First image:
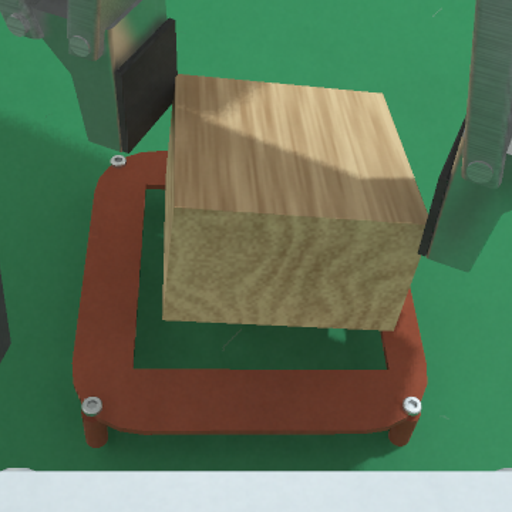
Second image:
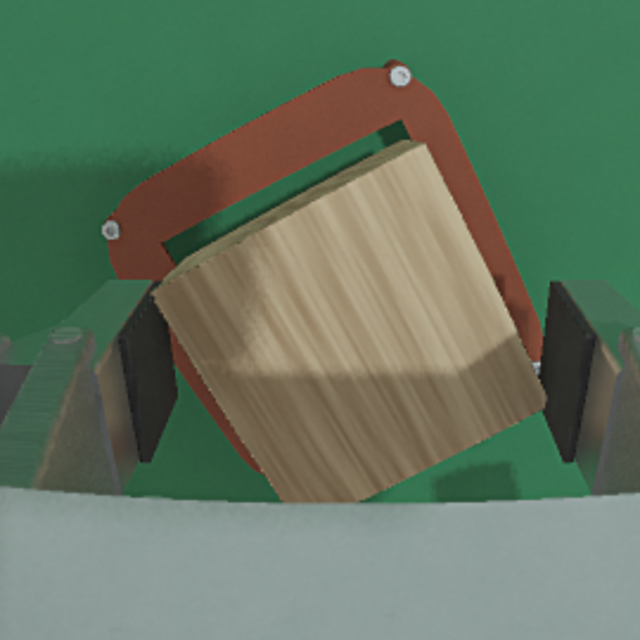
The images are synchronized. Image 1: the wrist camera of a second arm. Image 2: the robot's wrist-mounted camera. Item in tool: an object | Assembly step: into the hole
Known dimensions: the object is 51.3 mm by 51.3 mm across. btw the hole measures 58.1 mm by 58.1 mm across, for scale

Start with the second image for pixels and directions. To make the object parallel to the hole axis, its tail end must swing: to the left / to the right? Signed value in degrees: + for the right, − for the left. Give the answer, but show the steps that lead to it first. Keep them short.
Leading end at (351, 305)
30 mm back along its center line: (357, 351)
If it were straight, that would be at (357, 377)
The difference has a component of 2.0 px to the right
At about 5.89 px/mm, that's 2.0 / 5.89 = 0.3 mm
Its tail end leans asin(0.3 / 30) = 1° that way, so its leading end points to the left
Answer: -1

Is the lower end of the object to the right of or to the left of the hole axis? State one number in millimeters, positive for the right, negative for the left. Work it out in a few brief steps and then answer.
Leading end at (351, 305), hole at (339, 294)
Gap along the axis ≈ 8.2 mm
Pushed straight in, it lands at (350, 290)
Its miss has a component of 10.8 px to the right
Scale that way ≈ 4.53 px/mm
Offset = 10.8 / 4.53 = 2.4 mm
Answer: 2.4

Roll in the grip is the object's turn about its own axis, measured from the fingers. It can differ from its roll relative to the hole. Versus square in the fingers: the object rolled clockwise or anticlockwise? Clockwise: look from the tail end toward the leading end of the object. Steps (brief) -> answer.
Across its leading end, its midline runs from (246, 360) to (459, 248)
Square in the fingers, that would run from (229, 307) to (471, 304)
So it's rolled about 28° anticlockwise
Answer: Anticlockwise

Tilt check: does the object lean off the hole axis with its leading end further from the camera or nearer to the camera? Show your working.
Leading end at (351, 305)
30 mm back along its center line: (357, 351)
If it were straight, that would be at (357, 377)
The difference has a component of 25.1 px nearer to the camera
At about 5.14 px/mm, that's 25.1 / 5.14 = 4.9 mm
Its tail end leans asin(4.9 / 30) = 9° that way, so its leading end points further from the camera
Answer: Further

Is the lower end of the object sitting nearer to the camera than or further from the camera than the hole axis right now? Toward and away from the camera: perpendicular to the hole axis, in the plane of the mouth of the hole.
Nearer

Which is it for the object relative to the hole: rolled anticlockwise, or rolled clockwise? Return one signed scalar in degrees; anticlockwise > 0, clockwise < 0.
1

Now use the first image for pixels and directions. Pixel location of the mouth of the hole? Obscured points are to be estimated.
(257, 269)

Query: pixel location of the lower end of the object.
(270, 248)

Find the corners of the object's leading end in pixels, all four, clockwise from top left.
(165, 178), (355, 192), (393, 331), (162, 320)

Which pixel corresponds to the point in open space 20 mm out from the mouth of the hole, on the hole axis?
(264, 214)

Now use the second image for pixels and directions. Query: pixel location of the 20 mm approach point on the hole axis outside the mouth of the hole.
(341, 335)

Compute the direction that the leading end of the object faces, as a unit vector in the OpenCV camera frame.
[-0.04, -0.25, 0.97]

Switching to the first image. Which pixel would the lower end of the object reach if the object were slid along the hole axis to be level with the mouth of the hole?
(267, 270)
